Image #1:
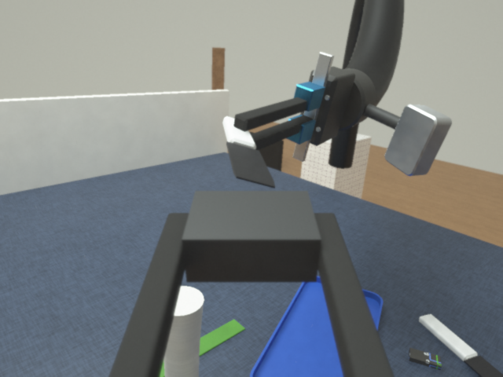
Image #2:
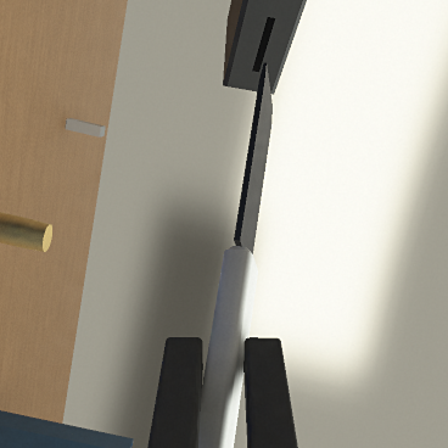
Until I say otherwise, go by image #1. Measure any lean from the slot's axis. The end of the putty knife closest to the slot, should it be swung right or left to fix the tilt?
It should be swung left.

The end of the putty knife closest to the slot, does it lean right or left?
It leans right.

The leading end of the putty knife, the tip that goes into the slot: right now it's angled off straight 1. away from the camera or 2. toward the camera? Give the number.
2

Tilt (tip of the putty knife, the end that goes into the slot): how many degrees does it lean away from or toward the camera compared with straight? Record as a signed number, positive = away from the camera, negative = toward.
-5°

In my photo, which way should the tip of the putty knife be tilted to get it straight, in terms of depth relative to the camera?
Away from the camera

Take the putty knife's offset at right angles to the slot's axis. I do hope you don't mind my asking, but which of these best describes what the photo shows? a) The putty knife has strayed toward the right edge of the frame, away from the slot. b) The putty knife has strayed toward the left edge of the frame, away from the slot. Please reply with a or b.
a

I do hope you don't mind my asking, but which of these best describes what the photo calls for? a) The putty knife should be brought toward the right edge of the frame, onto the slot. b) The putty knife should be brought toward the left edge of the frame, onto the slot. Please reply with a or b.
b

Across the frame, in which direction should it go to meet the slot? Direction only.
left

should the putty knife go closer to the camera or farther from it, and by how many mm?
farther from the camera, 1.2 mm
